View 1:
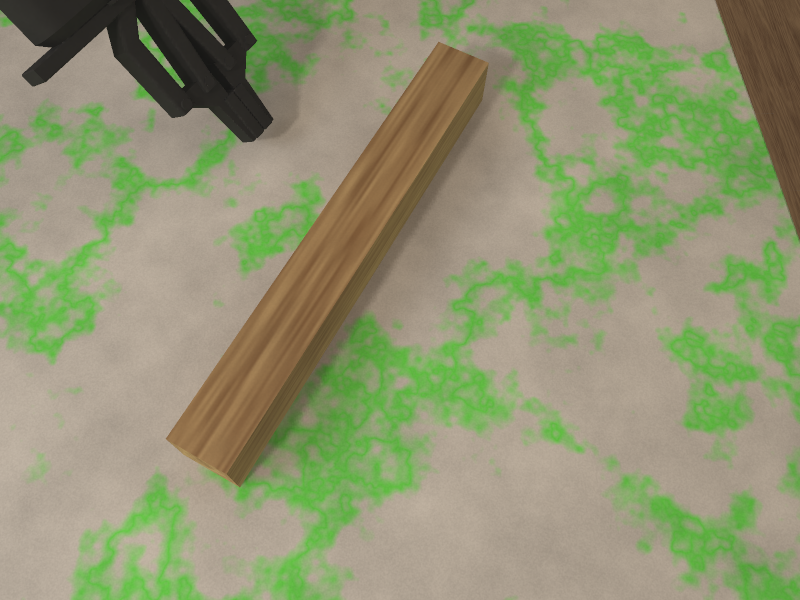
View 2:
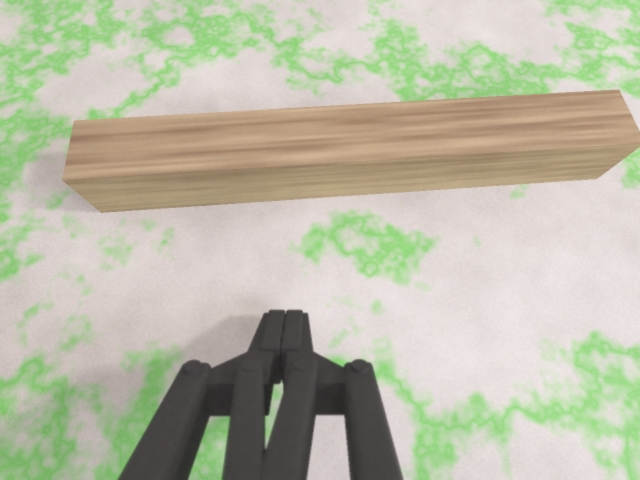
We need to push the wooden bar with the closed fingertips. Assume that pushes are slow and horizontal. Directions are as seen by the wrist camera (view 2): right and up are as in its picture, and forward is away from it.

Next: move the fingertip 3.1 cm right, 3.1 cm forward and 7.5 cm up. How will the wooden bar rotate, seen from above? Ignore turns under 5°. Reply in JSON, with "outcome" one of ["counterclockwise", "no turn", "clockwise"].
{"outcome": "no turn"}

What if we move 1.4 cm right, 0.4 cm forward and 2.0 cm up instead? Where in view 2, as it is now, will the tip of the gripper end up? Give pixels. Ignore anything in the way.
[326, 267]

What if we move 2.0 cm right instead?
[341, 325]

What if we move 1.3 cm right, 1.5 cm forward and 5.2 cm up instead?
[322, 183]

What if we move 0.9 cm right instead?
[311, 325]
